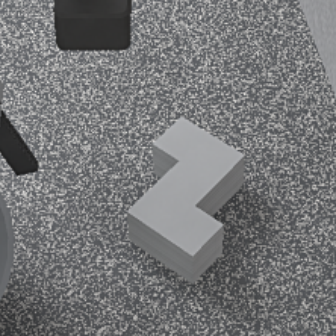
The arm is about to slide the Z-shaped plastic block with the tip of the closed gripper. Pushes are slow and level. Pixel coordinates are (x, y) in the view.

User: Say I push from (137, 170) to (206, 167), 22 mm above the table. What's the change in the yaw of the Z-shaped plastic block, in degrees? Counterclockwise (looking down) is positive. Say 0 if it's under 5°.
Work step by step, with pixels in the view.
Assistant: In the view, it goes mostly right.
The center of mass is at (186, 197). Projected to the push's height, it's at (186, 189).
The push's line passes above the center of mass.
Pushing right, above the center of mass, turns it clockwise.
Answer: -28
